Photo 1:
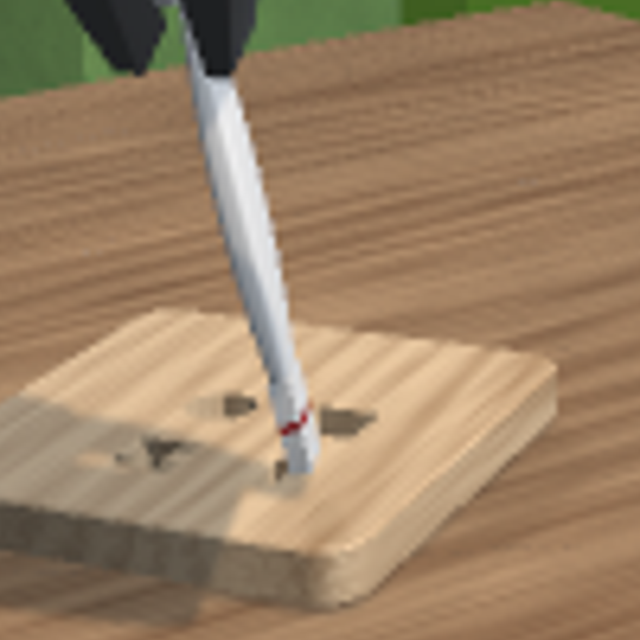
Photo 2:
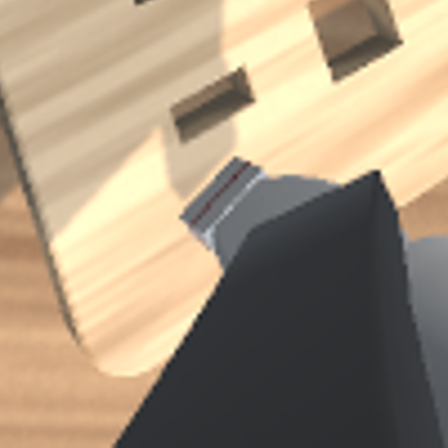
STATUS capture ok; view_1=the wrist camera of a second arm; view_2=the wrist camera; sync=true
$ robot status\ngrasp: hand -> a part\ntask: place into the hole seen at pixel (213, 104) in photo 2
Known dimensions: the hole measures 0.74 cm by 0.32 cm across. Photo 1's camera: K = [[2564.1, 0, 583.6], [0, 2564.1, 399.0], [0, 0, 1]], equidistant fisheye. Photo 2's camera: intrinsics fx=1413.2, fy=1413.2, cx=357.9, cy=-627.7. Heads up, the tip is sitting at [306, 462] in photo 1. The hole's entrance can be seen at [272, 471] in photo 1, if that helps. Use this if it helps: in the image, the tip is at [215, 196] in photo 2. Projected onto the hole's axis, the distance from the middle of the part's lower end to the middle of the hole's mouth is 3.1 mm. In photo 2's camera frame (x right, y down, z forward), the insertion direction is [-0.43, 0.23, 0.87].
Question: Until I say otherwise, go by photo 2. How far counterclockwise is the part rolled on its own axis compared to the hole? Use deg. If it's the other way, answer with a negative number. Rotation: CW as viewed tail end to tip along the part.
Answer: 18
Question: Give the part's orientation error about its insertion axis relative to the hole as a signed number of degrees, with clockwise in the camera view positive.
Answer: -18°
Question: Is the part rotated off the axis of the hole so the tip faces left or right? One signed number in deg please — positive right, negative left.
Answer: 7
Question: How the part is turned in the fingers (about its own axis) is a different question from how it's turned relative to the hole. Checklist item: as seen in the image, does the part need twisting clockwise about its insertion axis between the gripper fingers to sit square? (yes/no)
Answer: Yes
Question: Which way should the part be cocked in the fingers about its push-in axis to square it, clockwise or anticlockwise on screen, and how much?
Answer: clockwise, 12°
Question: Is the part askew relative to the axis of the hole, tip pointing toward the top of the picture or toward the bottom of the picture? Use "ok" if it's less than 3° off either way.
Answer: down
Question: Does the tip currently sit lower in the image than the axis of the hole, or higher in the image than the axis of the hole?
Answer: lower
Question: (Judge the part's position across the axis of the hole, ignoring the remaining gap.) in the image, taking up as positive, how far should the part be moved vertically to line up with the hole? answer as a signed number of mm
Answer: +7 mm
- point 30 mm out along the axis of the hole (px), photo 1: [257, 200]
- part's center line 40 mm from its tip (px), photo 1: [214, 96]
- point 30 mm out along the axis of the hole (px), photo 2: [357, 198]
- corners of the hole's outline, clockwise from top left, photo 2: [170, 107], [243, 66], [255, 101], [181, 143]
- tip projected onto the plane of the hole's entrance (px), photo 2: [203, 186]
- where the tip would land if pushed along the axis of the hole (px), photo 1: [307, 490]
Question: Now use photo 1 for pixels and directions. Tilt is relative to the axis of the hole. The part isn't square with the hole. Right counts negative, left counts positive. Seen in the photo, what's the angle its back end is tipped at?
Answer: 11°
